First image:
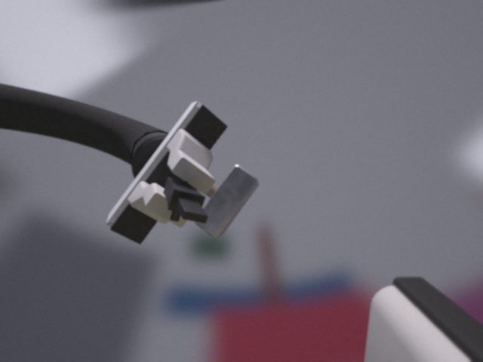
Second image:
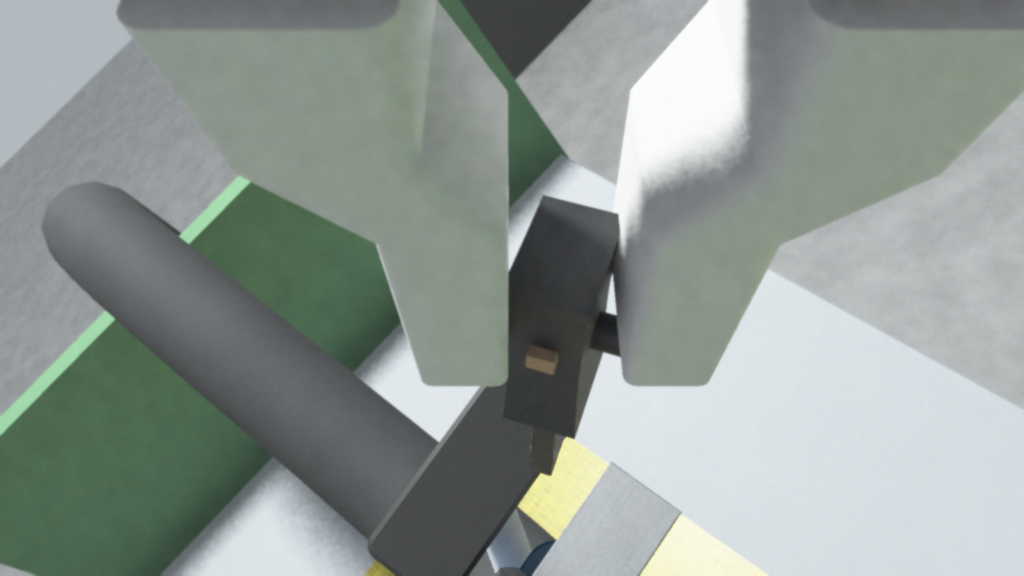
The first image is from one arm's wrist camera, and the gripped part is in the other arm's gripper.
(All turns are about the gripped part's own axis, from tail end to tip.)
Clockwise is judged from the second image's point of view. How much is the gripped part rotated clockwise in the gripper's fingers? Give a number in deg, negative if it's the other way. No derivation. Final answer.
+19.2

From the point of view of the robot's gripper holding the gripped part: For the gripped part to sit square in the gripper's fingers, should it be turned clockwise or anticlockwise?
Anticlockwise

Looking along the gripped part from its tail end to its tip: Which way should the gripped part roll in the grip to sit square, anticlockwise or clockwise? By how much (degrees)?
Anticlockwise, 19.2°
